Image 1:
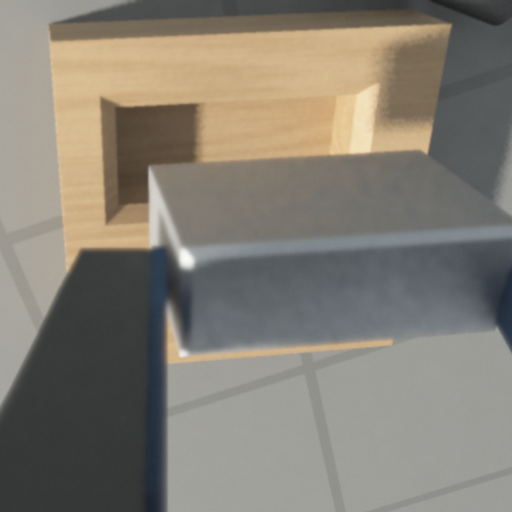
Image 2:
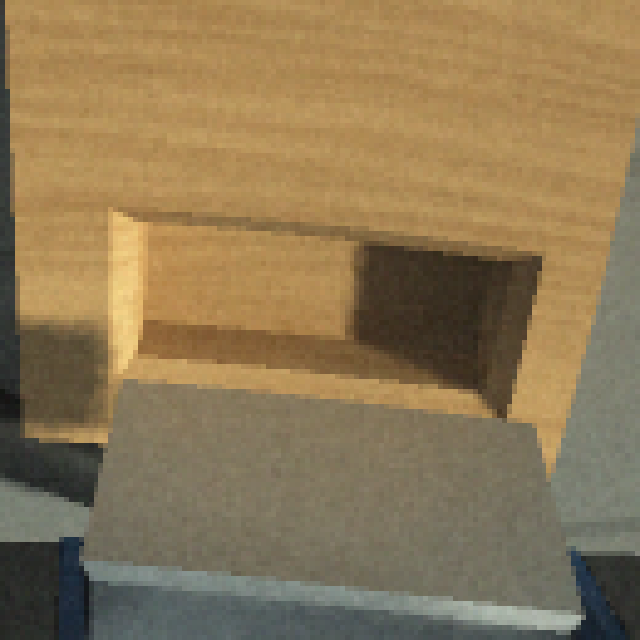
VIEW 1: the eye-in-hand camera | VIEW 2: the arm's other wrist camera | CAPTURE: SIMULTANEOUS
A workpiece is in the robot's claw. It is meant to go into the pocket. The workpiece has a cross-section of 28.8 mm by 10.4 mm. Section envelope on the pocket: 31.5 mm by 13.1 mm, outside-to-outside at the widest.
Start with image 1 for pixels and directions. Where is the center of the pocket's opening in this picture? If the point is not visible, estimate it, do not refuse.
(238, 155)
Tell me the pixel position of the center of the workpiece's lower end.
(280, 201)
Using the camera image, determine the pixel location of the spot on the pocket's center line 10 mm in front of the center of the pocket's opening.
(258, 182)
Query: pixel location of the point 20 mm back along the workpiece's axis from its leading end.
(344, 287)
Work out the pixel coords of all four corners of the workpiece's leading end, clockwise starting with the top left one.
(155, 169), (408, 154), (395, 231), (156, 247)
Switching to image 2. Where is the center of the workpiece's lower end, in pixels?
(322, 454)
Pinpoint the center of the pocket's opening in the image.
(320, 317)
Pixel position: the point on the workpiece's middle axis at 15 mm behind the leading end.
(324, 590)
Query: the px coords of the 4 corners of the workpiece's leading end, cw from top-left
(134, 383), (519, 425), (493, 525), (131, 486)
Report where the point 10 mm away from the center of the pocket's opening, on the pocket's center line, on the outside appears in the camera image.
(322, 376)
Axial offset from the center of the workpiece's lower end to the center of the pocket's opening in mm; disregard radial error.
19 mm
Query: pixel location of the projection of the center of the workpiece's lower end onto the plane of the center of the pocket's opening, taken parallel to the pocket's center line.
(318, 330)
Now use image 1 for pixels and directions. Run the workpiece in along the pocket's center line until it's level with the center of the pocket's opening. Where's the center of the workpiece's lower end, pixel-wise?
(239, 146)
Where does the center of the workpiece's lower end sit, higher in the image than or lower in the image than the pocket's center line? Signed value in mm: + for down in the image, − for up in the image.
-1
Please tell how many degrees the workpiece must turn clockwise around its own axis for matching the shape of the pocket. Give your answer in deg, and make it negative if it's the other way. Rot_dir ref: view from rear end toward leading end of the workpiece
0
